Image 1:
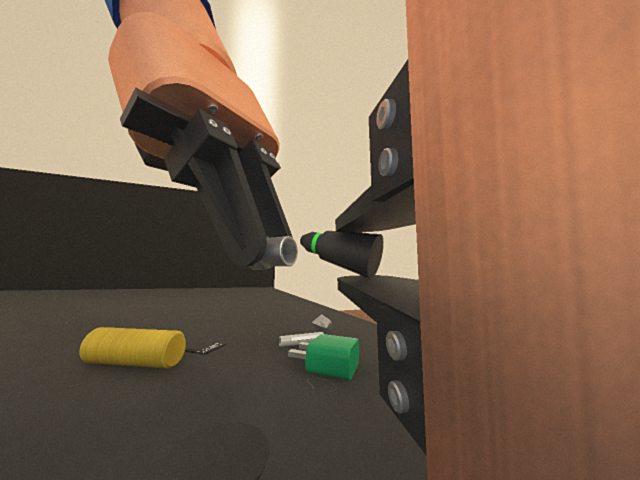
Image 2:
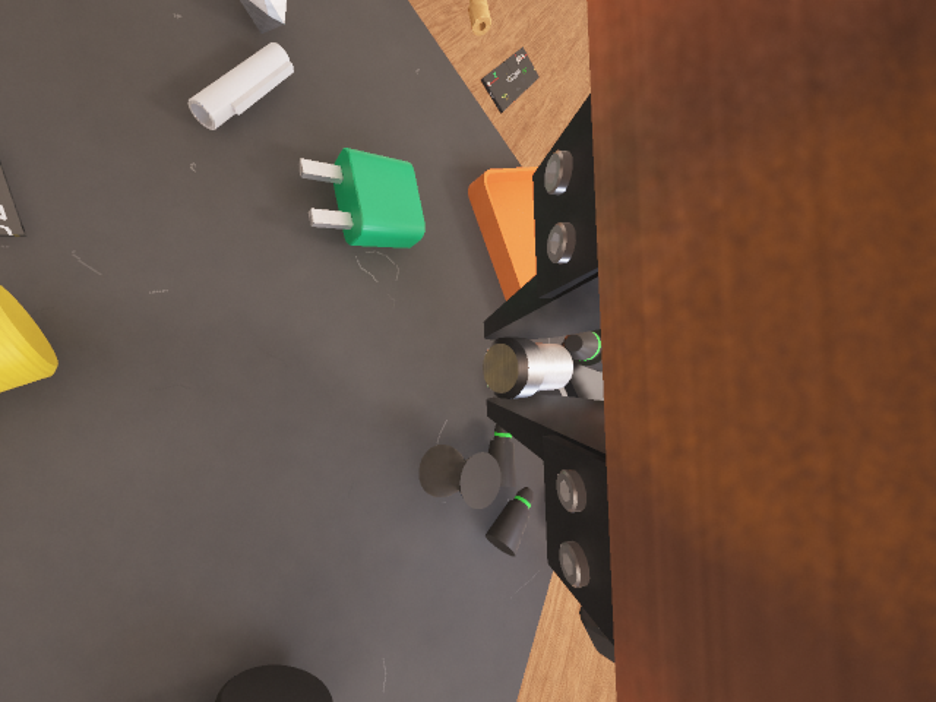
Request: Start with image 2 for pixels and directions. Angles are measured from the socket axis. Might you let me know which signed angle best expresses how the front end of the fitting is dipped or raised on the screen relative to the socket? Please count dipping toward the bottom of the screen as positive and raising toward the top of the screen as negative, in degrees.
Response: -1.7°
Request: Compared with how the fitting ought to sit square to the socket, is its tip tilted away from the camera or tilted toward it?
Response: Toward it
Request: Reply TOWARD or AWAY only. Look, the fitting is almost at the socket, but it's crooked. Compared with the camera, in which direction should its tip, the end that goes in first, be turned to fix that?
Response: AWAY
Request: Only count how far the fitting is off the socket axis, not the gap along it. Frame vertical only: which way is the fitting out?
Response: Toward the top
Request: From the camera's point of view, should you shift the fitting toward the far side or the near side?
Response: The far side
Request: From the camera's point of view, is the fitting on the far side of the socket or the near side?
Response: The near side
